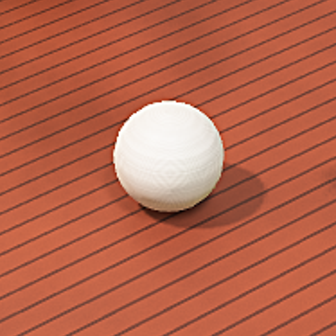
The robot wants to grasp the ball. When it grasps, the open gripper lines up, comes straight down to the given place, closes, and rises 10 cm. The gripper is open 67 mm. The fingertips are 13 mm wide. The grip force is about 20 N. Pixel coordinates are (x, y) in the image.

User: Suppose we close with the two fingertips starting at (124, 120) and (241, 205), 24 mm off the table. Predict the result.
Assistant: It's held firmly, and lifts cleanly.
